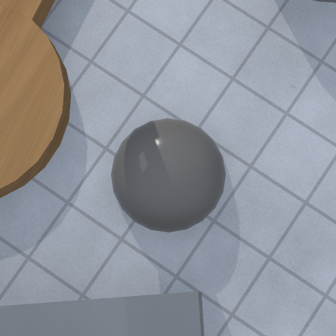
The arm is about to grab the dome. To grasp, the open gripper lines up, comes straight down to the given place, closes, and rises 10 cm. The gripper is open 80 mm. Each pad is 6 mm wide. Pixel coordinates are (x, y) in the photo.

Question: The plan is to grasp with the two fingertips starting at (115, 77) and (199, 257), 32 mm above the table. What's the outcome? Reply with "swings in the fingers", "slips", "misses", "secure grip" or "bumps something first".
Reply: misses
